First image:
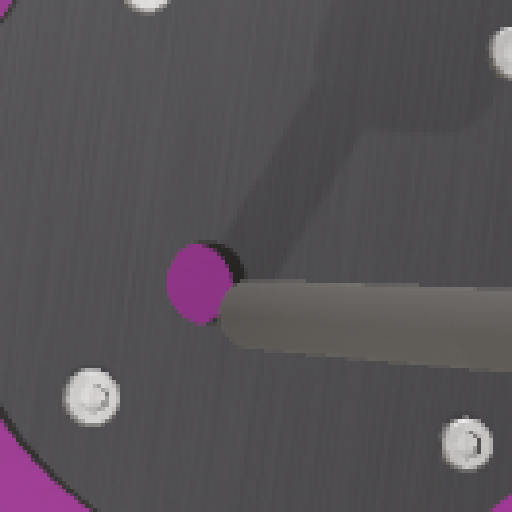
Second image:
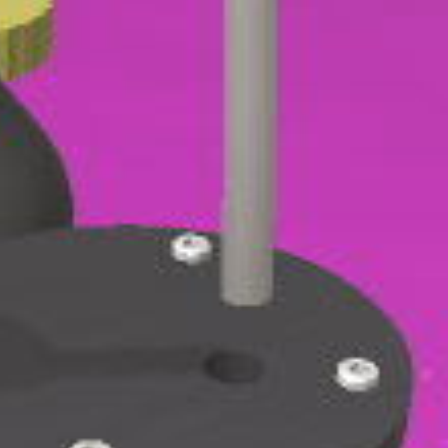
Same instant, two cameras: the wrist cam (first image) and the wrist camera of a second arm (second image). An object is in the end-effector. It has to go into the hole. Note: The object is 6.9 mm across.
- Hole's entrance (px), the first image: [207, 283]
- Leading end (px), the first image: [250, 314]
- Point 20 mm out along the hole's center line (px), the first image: [258, 278]
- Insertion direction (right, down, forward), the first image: [-0.37, 0.00, 0.93]
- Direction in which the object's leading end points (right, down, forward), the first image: [-0.48, -0.04, 0.87]
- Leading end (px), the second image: [246, 296]
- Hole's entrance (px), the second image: [233, 367]
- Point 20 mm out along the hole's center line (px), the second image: [246, 236]
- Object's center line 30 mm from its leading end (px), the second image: [250, 81]
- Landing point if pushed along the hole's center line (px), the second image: [240, 353]
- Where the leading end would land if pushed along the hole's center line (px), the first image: [228, 315]
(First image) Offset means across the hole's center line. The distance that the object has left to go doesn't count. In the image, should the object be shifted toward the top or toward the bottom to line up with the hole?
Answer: Toward the top
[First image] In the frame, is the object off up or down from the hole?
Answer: down
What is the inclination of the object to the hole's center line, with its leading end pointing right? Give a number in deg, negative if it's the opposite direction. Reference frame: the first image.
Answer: -7
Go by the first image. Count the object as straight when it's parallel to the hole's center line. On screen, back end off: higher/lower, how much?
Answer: Lower, 2°
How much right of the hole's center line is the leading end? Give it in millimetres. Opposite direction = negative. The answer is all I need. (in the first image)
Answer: 2.2
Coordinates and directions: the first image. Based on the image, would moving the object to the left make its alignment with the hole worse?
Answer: No
